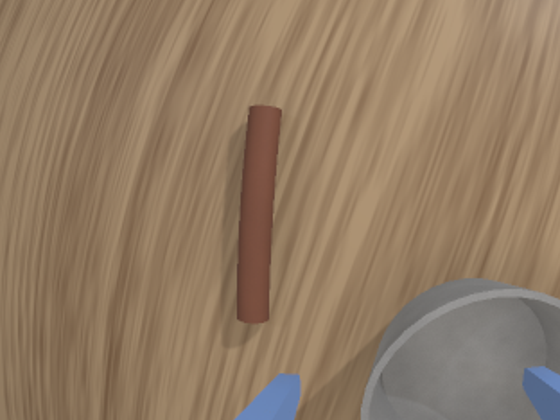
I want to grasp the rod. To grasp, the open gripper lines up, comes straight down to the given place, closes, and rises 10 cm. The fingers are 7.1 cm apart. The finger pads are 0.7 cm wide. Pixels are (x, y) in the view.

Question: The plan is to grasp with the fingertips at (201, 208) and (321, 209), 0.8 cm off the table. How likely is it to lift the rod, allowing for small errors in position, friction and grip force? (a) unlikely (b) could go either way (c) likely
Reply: c
